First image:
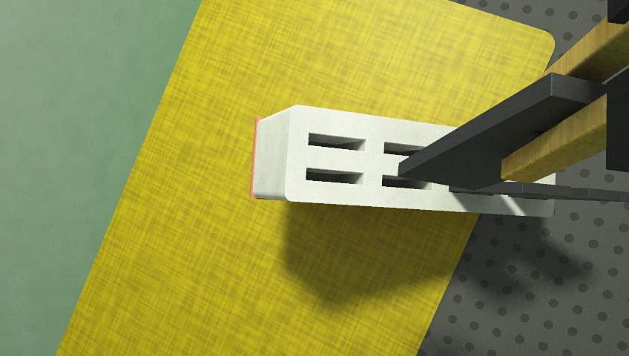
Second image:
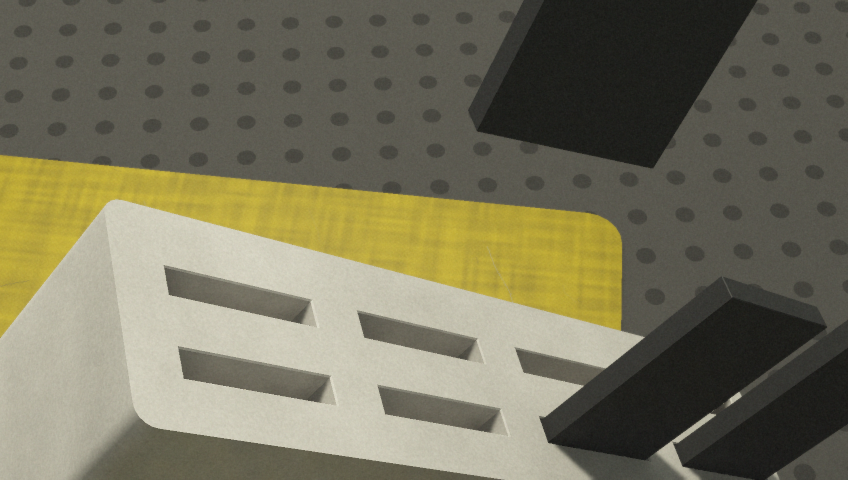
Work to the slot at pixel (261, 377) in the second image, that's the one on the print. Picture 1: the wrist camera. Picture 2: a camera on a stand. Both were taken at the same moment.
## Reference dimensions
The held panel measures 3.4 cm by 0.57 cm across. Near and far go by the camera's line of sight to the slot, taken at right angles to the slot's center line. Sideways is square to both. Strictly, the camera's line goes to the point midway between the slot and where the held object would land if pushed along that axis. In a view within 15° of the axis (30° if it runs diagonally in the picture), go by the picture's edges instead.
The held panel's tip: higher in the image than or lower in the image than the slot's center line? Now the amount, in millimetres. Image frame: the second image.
7.3 mm lower
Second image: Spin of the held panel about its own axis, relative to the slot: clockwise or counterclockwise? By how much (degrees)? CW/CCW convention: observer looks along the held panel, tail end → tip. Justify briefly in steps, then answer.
Across its tip, its midline runs from (471, 121) to (646, 159)
Matched to the slot, that would run from (475, 129) to (642, 151)
So it's rolled about 7° clockwise
Answer: 7° clockwise
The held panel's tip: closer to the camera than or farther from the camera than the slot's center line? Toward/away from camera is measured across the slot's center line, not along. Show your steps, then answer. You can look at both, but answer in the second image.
The second image: tip at (562, 140), slot at (261, 377)
The first image: tip at (436, 177), slot at (335, 176)
Let g be the gap along the axis, d the offset away from the second image's camera, and s the offset downward in the second image
s ≈ 7.3 mm
In the second image it looks 62.3 mm out along the axis: 0.75 g + 0.66 d - 0.01 s = 62.3
In the first image it looks 1.3 mm across the axis (down is positive): -0.6 d + 0.8 s = 1.3
Solving: g = 76.5 mm, d = 7.6 mm
Answer: Farther
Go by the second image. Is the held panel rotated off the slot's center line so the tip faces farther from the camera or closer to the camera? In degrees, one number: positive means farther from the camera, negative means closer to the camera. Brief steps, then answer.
If it were straight, the held panel would be seen about 65° from end-on
It's seen about 63° from end-on
Its tail end leans 65 - 63 = 2° closer to the camera, so its tip points farther from the camera
Answer: 2
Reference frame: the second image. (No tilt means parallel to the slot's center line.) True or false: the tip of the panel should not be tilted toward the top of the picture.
False
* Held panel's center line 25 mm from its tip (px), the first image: (466, 164)
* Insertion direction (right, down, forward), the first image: [-0.38, 0.02, 0.93]
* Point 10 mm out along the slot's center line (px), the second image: (290, 348)
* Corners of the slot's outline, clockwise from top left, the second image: (179, 347), (330, 376), (337, 404), (184, 377)
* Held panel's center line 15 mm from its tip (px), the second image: (603, 67)
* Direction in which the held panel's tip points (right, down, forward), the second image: [-0.38, 0.74, 0.55]
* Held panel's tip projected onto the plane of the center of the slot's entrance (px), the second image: (305, 386)
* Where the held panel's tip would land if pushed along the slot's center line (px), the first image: (352, 178)
